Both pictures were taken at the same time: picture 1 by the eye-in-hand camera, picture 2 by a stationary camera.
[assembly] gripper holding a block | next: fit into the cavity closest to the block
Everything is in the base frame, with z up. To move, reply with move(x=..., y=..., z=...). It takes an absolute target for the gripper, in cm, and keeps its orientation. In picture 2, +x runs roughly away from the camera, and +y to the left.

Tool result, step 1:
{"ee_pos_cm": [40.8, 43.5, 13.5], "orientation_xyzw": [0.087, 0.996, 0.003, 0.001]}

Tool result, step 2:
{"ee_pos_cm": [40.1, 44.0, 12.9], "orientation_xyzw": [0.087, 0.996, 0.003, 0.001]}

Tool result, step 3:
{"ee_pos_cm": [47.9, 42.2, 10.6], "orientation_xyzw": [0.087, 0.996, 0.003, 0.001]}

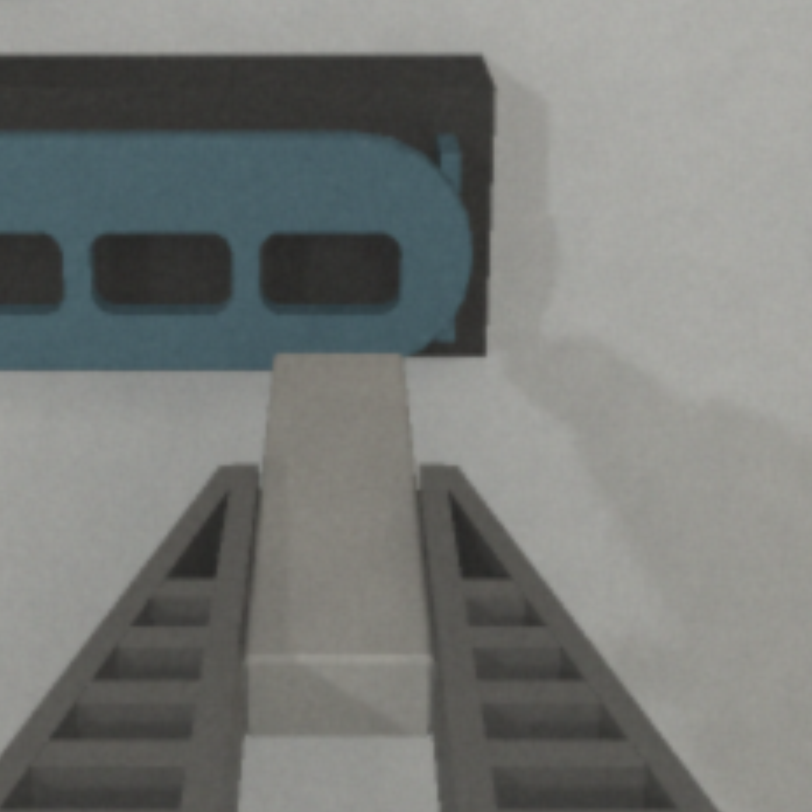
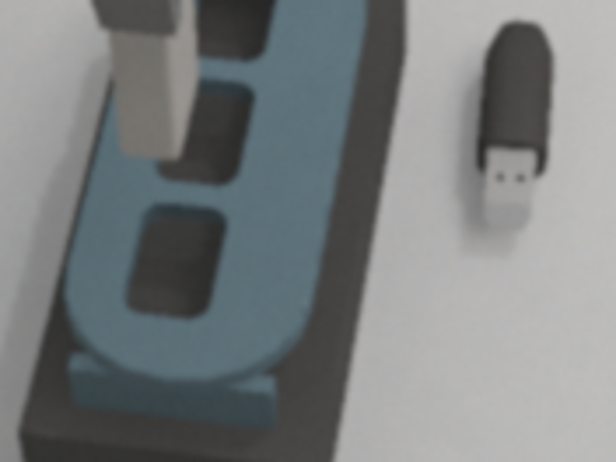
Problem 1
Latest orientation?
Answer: [0.087, 0.996, 0.003, 0.001]
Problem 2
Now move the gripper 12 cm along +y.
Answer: move(x=47.9, y=54.2, z=10.6)
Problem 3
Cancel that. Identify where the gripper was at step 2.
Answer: [40.1, 44.0, 12.9]
